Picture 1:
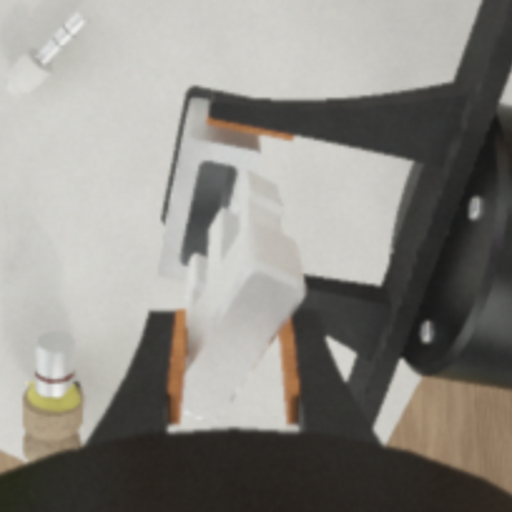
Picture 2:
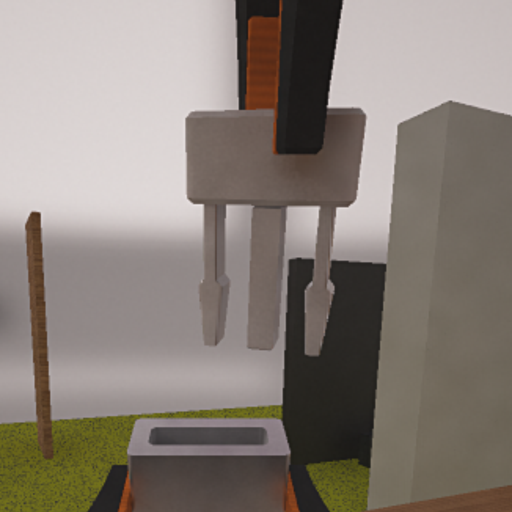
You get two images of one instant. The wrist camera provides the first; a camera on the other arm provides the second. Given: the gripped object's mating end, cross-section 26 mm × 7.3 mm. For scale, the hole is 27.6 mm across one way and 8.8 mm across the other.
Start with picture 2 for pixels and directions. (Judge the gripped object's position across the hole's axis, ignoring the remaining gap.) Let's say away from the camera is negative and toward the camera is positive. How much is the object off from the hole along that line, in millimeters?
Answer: +2.8 mm
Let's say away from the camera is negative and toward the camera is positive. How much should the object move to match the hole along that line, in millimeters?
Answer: -2.8 mm
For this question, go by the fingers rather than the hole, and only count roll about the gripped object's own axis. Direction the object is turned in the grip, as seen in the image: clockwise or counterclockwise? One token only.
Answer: clockwise
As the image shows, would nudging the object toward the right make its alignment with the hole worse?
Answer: Yes
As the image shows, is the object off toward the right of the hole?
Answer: Yes
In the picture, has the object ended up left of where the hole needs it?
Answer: No
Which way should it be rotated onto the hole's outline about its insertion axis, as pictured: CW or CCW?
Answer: CCW
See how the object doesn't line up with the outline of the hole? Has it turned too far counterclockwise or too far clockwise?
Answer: clockwise
